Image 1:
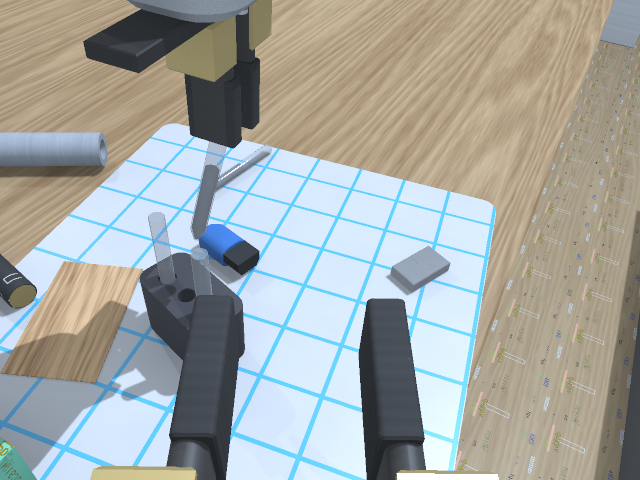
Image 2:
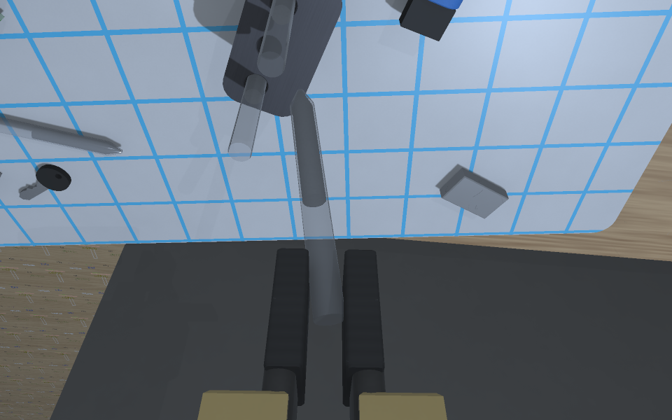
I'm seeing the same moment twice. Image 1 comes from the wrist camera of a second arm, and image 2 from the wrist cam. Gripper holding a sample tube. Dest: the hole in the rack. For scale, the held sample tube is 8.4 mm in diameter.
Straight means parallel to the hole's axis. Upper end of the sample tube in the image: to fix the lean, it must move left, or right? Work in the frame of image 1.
left

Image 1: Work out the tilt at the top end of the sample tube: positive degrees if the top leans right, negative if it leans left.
+14.6°

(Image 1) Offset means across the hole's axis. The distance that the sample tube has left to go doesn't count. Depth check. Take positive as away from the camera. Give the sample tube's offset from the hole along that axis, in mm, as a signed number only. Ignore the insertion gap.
+10.9

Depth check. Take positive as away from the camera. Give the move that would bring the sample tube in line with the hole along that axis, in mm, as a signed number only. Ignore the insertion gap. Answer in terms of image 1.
-10.9
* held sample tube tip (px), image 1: (195,239)
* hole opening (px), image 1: (186,295)
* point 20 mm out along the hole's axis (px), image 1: (182,270)
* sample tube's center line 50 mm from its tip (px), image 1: (213,163)
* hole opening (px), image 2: (268,47)
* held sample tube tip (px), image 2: (300,91)
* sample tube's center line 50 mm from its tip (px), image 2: (315,210)
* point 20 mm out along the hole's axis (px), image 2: (263,72)
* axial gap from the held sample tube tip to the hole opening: 31.1 mm
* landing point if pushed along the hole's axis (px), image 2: (304,50)
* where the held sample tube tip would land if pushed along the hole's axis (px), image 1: (200,278)

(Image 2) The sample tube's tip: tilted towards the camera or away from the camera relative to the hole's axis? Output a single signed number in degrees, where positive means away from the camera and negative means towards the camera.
-10.4

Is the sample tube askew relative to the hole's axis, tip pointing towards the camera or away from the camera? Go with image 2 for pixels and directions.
towards
